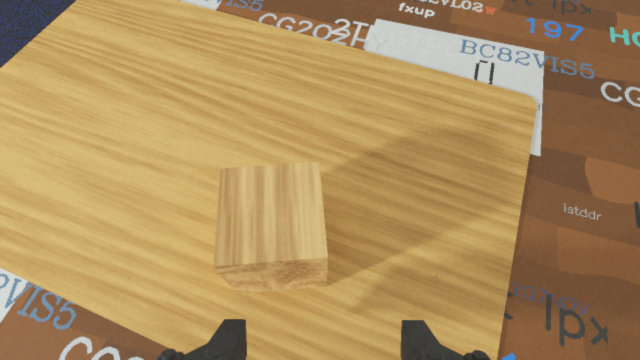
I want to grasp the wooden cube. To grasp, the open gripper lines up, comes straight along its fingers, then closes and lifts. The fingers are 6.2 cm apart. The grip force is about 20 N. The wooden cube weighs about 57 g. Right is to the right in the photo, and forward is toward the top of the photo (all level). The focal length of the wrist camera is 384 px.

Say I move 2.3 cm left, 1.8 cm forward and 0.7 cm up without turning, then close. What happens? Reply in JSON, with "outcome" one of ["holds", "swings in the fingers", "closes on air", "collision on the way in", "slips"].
{"outcome": "closes on air"}

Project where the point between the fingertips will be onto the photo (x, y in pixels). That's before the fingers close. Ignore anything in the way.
(268, 289)

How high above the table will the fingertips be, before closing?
3.7 cm

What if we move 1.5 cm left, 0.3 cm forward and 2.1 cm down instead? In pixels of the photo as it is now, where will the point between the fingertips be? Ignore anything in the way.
(289, 336)
